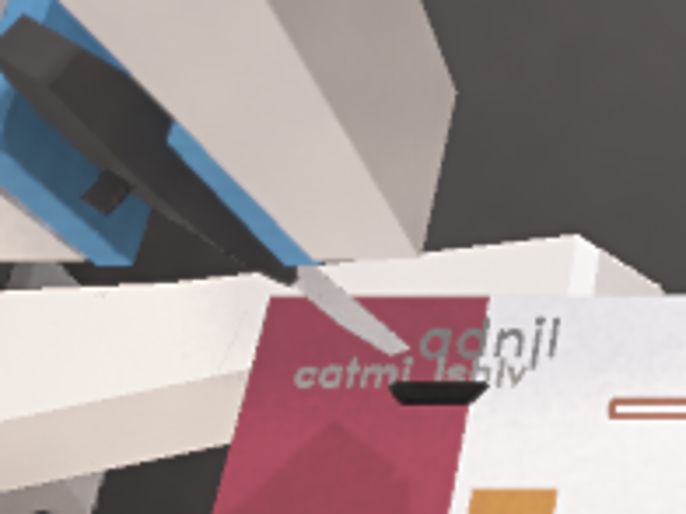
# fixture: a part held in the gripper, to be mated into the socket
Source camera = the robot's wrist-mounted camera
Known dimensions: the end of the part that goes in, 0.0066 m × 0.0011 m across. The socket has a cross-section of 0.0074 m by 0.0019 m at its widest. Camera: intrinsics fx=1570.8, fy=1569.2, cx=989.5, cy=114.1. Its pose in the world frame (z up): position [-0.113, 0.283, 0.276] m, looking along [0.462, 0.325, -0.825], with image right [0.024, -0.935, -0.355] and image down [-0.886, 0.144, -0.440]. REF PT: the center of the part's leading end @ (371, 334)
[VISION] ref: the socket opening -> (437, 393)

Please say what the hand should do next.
Tilt the part's rear end 5 deg right, pivoting on its leading end. Turn it 30 deg counterclockwise, as seen from its rear end. Shift the part 1.6 mm right and 0.7 mm down in the image. Then guide it straight in.

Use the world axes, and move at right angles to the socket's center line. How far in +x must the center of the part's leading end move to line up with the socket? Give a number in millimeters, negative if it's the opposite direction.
-0.7

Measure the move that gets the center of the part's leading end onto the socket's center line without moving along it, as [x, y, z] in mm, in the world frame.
[-0.7, -1.5, -0.5]

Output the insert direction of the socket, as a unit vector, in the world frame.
[-0.05, 0.33, -0.94]

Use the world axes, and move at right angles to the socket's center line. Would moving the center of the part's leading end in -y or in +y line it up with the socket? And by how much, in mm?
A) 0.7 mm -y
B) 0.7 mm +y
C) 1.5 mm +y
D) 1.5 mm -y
D
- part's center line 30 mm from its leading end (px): (105, 108)
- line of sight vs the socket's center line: 29 deg
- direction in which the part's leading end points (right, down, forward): [0.12, 0.51, 0.85]
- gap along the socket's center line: 9.4 mm
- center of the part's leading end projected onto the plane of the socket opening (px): (418, 384)
